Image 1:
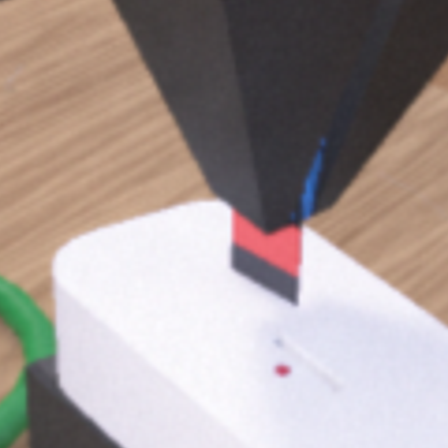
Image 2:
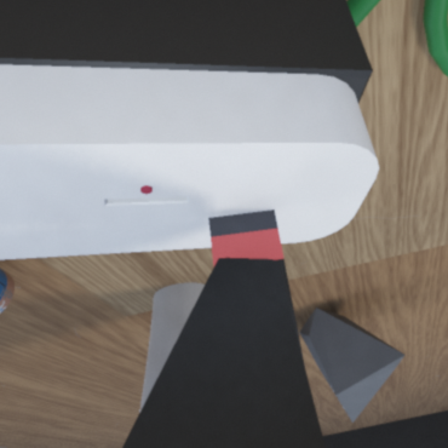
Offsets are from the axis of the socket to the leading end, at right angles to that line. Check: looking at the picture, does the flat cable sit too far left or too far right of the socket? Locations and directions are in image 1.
Too far left
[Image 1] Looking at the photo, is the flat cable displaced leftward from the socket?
Yes
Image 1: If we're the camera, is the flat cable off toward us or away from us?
away from us
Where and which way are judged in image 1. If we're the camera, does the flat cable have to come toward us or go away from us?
toward us
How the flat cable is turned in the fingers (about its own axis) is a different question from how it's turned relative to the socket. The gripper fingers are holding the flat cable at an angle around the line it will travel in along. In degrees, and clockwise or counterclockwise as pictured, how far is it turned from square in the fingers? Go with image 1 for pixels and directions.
2.7 degrees, clockwise
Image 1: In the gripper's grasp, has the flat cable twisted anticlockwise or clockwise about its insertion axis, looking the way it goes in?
Clockwise
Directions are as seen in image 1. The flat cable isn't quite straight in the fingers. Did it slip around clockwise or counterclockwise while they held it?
It slipped around clockwise, 2.7 degrees.
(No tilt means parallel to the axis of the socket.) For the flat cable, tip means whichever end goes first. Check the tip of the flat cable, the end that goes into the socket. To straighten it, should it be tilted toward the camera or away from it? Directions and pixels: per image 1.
Away from it
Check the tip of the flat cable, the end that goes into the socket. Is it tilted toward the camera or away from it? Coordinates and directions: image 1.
Toward the camera
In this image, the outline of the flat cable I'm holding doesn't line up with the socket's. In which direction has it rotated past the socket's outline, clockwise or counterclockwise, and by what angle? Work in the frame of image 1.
Counterclockwise, 6.1°.
